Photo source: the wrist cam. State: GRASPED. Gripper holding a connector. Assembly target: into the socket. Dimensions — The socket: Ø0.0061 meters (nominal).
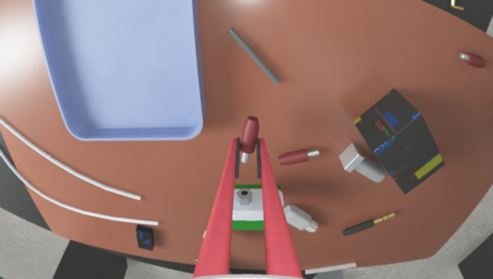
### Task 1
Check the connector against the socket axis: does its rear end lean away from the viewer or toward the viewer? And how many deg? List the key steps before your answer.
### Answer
If it were straight, the connector would be seen about 51° from end-on
It's seen about 54° from end-on
Its rear end leans 54 - 51 = 3° away from the viewer, so its leading end points toward the viewer
Final answer: away, 3°
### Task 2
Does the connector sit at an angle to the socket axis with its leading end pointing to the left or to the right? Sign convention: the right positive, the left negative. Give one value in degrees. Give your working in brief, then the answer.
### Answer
Leading end at (244, 161)
30 mm back along its center line: (251, 126)
If it were straight, that would be at (244, 127)
The difference has a component of 7.0 px to the right
At about 1.46 px/mm, that's 7.0 / 1.46 = 4.8 mm
Its rear end leans asin(4.8 / 30) = 9° that way, so its leading end points to the left
Final answer: -9
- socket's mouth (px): (244, 193)
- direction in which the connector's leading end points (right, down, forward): [-0.16, 0.84, 0.52]
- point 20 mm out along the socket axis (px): (244, 175)
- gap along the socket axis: 34.5 mm
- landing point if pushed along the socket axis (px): (245, 193)
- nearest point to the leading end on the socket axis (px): (244, 161)
